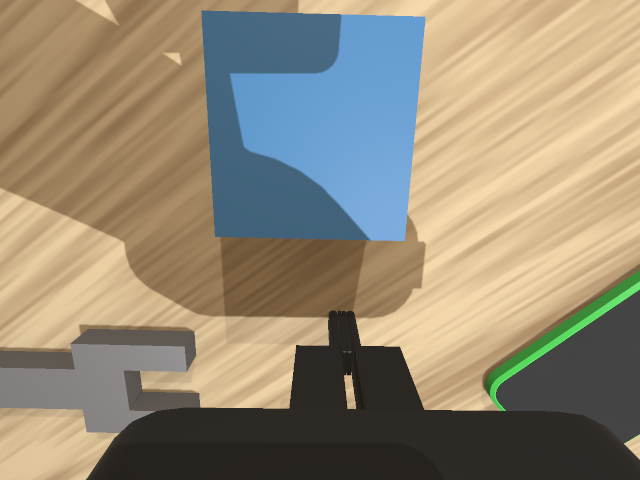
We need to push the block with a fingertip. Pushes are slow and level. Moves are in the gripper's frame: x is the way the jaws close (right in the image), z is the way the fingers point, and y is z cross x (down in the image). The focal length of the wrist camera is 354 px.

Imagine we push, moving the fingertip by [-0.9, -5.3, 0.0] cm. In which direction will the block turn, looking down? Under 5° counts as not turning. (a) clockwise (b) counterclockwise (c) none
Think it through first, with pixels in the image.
The push goes from [341, 320] to [322, 188].
In the image, it goes mostly up.
The center of mass is at [313, 136].
The push's line passes through the center of mass.
Pushing up, through the center of mass, slides it with almost no turn.
Answer: c
